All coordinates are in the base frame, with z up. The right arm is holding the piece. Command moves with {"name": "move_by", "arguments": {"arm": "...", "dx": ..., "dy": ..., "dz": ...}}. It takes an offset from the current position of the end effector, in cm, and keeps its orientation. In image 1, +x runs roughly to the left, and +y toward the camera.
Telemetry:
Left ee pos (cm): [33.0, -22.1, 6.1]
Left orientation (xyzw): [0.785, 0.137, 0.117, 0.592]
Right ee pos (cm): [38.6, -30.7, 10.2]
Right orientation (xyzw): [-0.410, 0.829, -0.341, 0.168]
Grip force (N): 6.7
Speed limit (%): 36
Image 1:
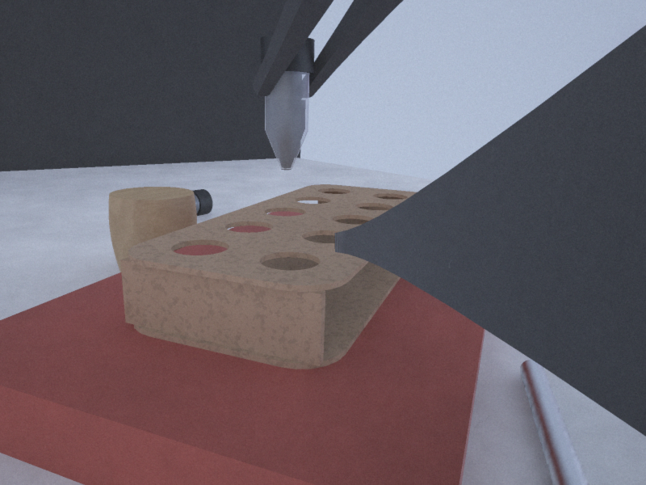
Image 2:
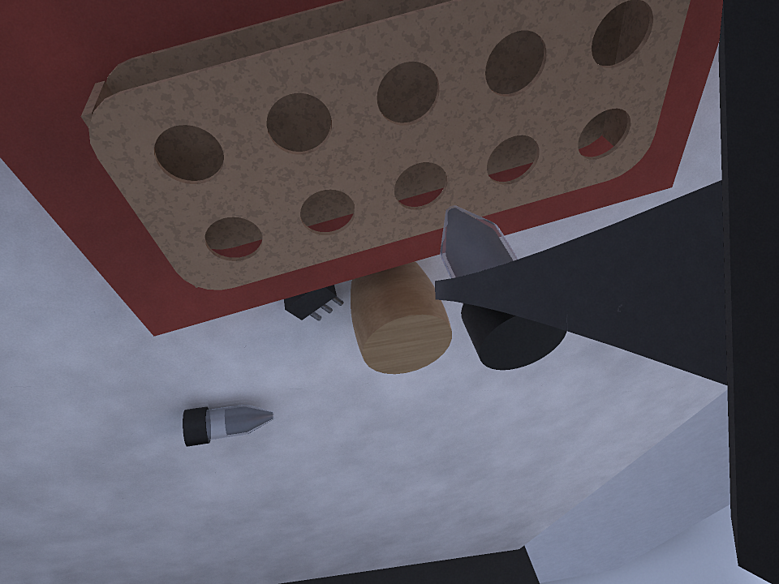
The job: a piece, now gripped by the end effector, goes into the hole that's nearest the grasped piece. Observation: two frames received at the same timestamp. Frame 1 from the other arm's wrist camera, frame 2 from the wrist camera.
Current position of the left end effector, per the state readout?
[33.0, -22.1, 6.1]
